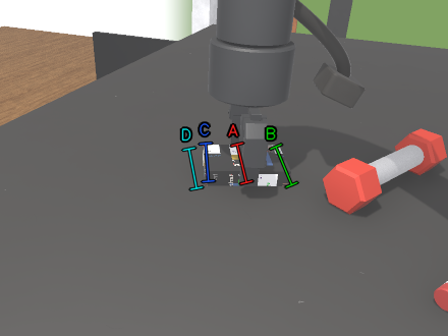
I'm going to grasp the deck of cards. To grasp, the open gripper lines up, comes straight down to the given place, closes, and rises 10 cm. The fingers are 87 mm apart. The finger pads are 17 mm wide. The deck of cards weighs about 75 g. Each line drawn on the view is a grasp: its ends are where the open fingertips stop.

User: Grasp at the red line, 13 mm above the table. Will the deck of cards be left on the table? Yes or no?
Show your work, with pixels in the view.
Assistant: Open fingertips: (237, 144) and (246, 182)
Way in: clear.
The fingers overlap it by 4 mm from their tips.
Width at the pads: 61 mm
Once gripped, the pads press on it head-on.
Weight: about 75 g
Center of mass: (244, 164), 4 mm horizontally from the middle of where it's gripped
The pads can hold that.
Answer: No
